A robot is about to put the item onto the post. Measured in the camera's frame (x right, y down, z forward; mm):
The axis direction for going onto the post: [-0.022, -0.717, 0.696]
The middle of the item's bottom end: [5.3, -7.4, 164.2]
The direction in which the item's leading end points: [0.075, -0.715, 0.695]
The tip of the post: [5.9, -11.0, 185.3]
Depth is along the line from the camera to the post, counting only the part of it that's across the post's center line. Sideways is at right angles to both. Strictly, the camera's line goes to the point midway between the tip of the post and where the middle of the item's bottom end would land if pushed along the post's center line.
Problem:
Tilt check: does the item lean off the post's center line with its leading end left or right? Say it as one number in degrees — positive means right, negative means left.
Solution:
6
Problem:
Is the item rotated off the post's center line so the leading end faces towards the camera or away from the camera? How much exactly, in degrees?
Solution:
0 deg
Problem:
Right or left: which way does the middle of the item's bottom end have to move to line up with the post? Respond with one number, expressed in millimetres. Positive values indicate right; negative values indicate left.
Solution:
0
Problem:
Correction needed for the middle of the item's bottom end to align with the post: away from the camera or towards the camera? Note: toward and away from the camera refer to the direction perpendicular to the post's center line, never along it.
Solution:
away
